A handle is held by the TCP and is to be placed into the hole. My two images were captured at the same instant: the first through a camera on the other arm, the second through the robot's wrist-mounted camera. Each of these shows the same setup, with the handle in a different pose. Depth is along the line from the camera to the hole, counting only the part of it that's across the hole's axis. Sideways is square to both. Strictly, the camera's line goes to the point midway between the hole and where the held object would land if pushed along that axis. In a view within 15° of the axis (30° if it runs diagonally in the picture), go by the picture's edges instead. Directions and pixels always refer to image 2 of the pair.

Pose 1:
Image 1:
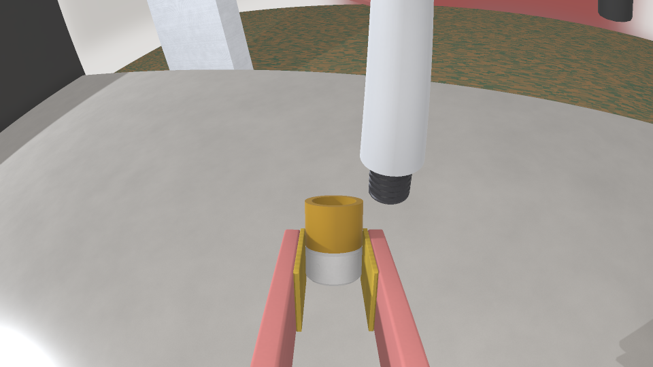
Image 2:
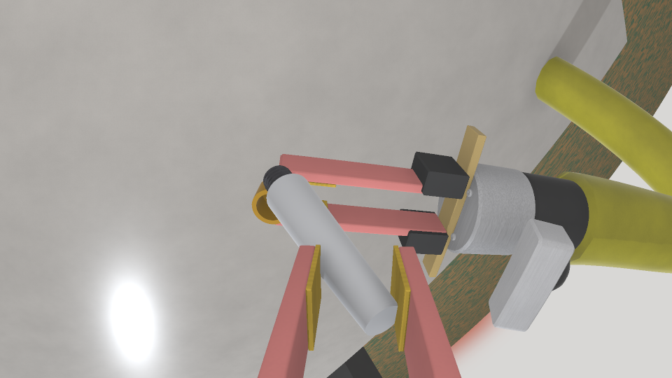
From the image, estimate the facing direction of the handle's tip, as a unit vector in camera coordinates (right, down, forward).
[-0.47, -0.50, 0.72]

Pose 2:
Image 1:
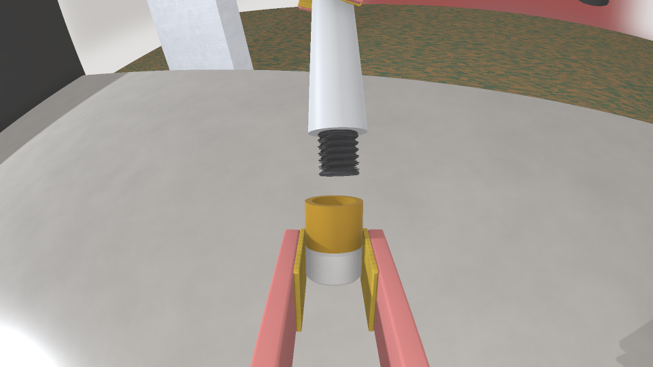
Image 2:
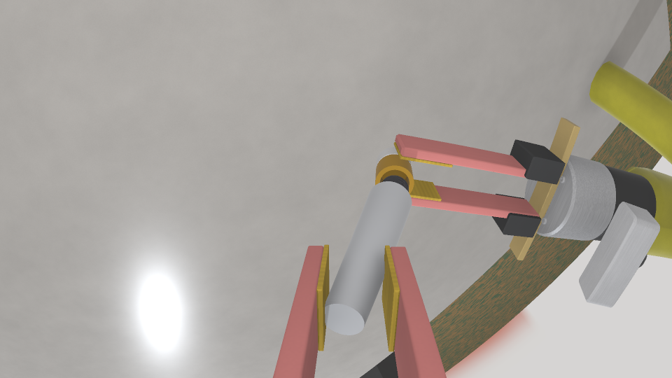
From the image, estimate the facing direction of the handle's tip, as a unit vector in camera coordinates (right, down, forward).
[0.30, -0.43, 0.85]

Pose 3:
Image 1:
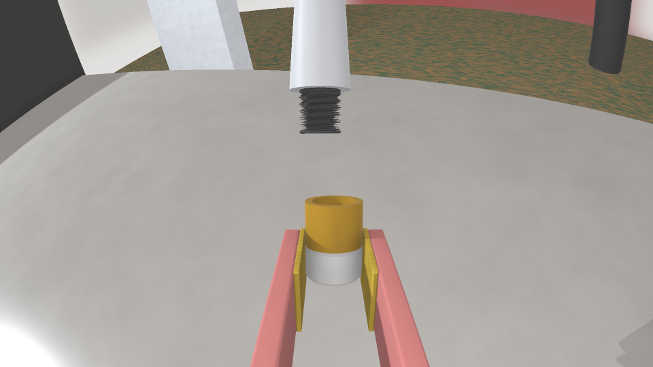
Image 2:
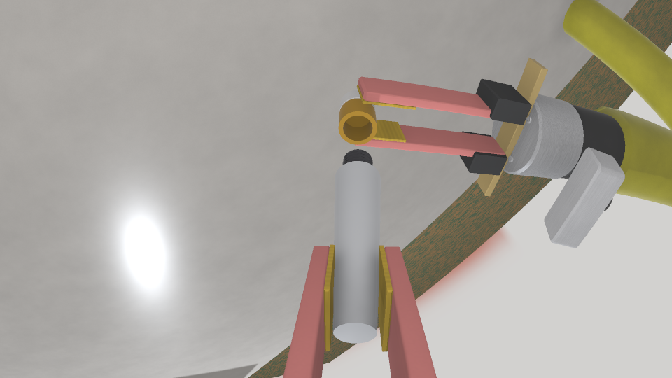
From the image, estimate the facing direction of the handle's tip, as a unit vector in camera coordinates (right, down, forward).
[0.05, -0.63, 0.77]

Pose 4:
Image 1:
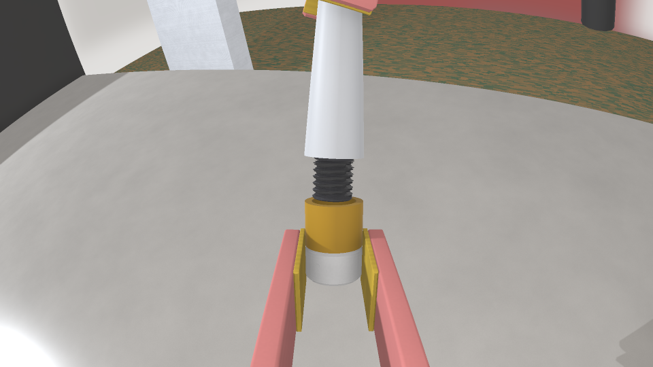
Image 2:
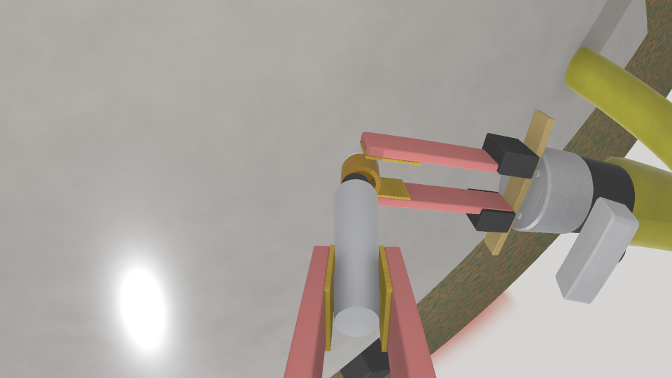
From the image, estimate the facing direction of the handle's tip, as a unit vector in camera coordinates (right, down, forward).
[0.04, -0.45, 0.89]
